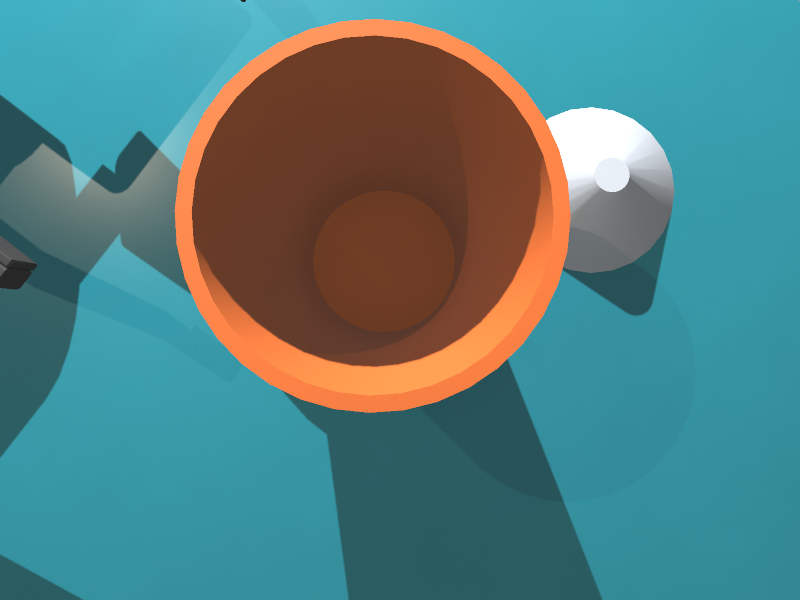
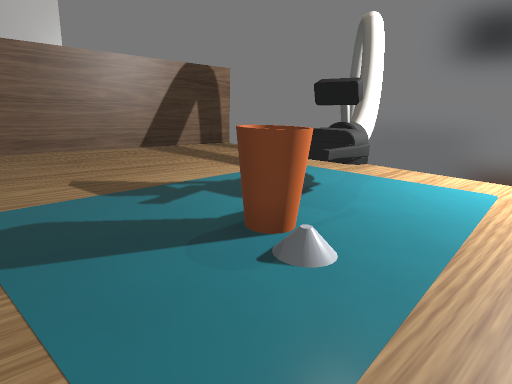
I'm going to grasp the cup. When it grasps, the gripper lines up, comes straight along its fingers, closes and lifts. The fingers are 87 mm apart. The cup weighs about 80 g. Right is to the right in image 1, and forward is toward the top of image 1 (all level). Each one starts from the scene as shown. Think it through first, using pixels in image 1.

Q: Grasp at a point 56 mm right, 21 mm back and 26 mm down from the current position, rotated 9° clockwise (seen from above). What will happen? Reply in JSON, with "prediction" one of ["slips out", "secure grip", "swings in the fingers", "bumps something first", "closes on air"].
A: Open fingertips: (250, 327) and (468, 119)
Their height above the table: 50 mm
Way in: clear.
The fingers overlap it by 26 mm from their tips.
Width at the pads: 65 mm
Once gripped, the pads press on it about 20° from head-on.
Weight: about 80 g
Center of mass: (380, 245)
The pads can hold that.
Answer: {"prediction": "secure grip"}

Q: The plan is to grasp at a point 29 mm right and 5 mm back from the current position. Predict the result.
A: Open fingertips: (141, 281) and (352, 11)
Their height above the table: 76 mm
Way in: clear.
Between the pads: nothing. They close 2 mm short of it.
Answer: The fingers miss it, and close on air.
